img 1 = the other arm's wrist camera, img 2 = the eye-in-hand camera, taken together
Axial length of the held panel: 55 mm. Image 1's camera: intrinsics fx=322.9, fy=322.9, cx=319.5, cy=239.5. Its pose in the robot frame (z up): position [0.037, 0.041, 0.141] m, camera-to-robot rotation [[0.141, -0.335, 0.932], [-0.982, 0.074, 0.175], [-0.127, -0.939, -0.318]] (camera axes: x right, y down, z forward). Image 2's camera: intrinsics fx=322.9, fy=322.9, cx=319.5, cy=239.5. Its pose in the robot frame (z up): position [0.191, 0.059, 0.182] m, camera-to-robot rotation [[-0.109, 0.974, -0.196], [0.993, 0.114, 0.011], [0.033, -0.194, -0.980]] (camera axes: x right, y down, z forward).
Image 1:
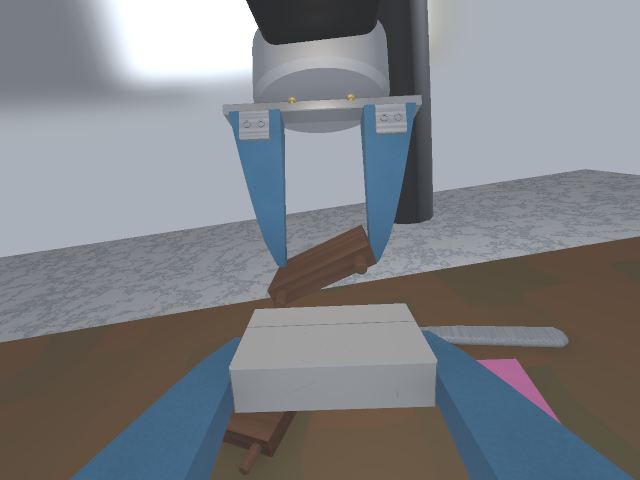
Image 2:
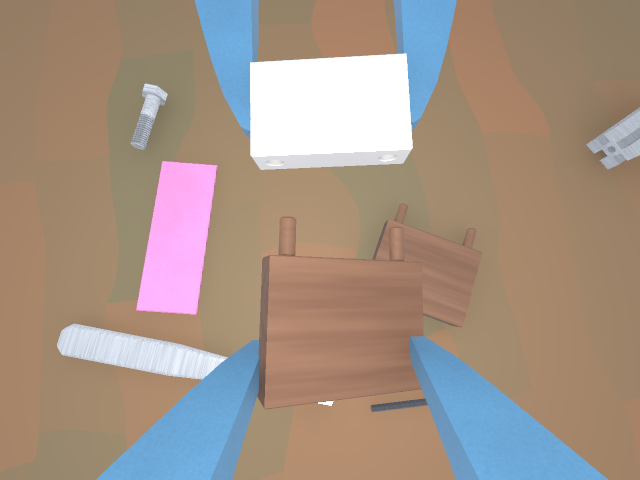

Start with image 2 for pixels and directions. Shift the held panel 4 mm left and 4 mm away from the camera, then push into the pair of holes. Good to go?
No. Tilt the held panel's tail end 3° right, pivoting on its leading end. Twist it 24° counterclockwise, as seen from its tail end. Then make that move, and slide it straight in.
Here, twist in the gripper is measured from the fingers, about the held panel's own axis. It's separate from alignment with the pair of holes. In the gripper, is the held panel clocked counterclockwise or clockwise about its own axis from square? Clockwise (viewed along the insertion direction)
Clockwise
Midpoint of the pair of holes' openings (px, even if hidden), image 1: (330, 323)
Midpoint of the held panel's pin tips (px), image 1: (319, 288)
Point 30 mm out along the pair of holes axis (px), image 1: (329, 291)
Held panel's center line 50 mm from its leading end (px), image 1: (324, 253)
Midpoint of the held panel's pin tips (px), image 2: (345, 222)
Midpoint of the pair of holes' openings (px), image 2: (331, 160)
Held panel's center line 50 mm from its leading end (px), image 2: (345, 376)
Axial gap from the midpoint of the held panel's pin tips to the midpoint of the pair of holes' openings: 24 mm
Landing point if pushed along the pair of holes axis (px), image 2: (343, 155)
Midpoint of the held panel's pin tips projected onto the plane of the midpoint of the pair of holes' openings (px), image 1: (318, 313)
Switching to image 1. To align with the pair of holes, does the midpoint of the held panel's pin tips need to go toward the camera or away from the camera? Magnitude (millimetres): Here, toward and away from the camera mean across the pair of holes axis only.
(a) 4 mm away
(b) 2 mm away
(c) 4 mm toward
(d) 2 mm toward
a
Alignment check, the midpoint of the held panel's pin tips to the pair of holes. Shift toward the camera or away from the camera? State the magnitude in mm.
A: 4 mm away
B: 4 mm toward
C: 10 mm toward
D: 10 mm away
A
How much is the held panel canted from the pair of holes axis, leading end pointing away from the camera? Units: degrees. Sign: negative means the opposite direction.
1
